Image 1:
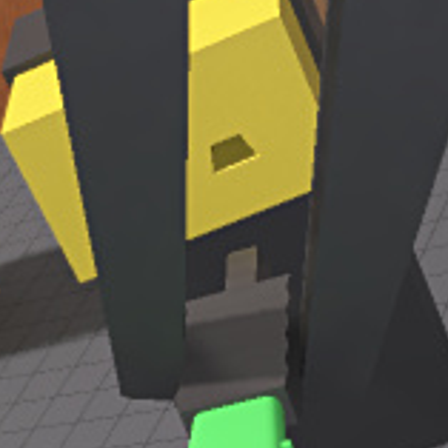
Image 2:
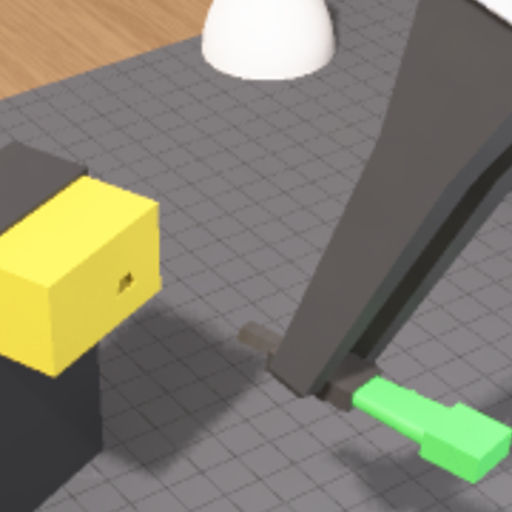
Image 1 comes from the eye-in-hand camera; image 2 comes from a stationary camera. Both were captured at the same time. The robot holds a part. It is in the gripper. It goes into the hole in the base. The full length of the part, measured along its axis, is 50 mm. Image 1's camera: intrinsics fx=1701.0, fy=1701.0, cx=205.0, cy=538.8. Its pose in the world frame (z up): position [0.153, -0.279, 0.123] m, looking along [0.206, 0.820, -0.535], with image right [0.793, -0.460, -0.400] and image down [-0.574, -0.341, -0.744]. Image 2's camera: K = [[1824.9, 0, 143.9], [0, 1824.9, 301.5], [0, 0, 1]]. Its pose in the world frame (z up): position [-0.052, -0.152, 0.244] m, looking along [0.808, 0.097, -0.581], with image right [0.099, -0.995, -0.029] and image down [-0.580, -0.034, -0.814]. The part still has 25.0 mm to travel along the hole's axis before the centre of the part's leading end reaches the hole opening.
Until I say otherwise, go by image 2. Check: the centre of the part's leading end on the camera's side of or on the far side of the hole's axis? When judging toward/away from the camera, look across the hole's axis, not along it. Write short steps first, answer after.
Image 2: tip at (244, 329), hole at (125, 283)
Image 1: tip at (246, 260), hole at (230, 152)
Let g be the gap along the axis, d the offset away from image 2's camera, and s the offset downward in image 2
s ≈ -0.1 mm
In image 2 it looks 22.3 mm out along the axis: 0.86 g + 0.5 d = 22.3
In image 1 it looks 1.2 mm across the axis (right is positive): 0.94 d - 0.34 s = 1.2
Solving: g = 25.2 mm, d = 1.2 mm
Answer: far side

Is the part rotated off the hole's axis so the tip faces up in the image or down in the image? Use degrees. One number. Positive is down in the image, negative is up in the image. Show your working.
Tip at (244, 329)
50 mm back along its center line: (491, 455)
If it were straight, that would be at (504, 431)
The difference has a component of 27.6 px down in the image
At about 6.21 px/mm, that's 27.6 / 6.21 = 4.4 mm
Its tail end leans asin(4.4 / 50) = 5° that way, so its tip points up in the image
Answer: -5
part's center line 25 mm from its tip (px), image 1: (238, 414)
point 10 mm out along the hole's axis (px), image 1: (231, 191)
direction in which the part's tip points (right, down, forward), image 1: [0.04, -0.65, 0.76]
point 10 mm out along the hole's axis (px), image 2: (171, 301)
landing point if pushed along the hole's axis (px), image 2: (129, 283)
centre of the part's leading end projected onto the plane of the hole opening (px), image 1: (242, 155)
